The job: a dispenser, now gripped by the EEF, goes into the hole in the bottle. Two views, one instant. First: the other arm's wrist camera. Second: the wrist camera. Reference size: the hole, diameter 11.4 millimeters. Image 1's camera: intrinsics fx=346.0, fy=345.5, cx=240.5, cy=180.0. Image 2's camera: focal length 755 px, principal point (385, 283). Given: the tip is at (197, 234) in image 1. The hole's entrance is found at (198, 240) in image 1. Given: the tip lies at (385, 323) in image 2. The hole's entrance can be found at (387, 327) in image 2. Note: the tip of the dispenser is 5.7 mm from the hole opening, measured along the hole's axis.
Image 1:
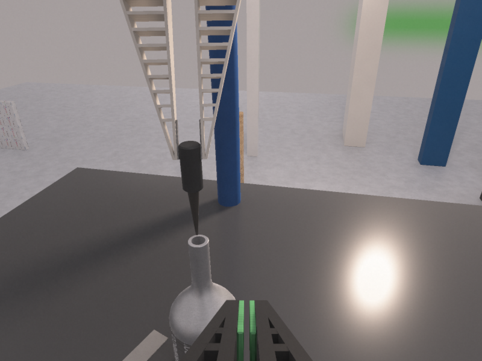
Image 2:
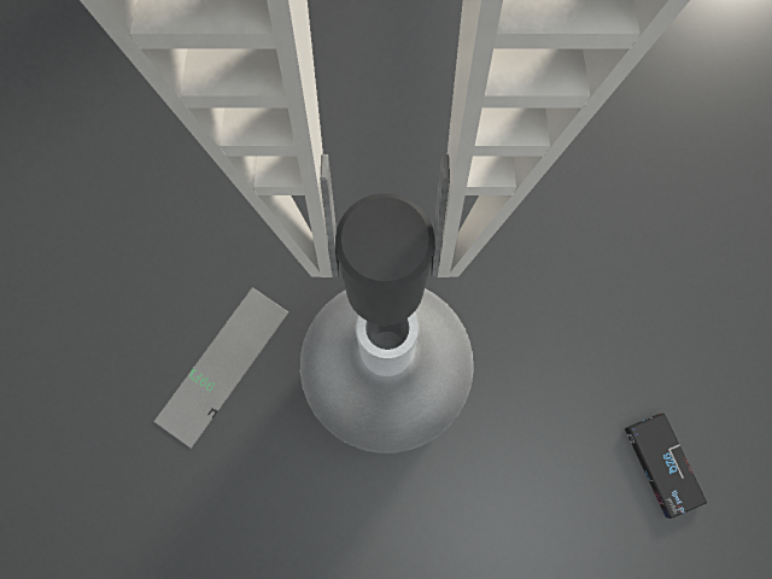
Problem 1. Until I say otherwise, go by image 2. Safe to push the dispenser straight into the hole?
Yes. It's lined up and straight, so slide it straight in.

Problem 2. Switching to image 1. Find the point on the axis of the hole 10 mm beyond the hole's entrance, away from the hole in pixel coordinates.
(197, 230)

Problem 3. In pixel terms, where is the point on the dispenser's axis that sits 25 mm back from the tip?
(194, 207)

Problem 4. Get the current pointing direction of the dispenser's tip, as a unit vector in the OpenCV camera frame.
[0.01, 0.89, 0.45]

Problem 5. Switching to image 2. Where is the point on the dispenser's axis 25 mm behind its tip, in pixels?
(385, 304)

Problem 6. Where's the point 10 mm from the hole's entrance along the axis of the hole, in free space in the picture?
(387, 321)

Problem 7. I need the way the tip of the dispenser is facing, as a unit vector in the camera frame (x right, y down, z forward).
[0.00, 0.22, 0.98]

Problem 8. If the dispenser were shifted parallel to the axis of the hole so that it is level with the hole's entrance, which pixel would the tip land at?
(385, 326)

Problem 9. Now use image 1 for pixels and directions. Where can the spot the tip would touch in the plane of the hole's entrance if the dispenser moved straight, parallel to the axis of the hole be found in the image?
(197, 240)
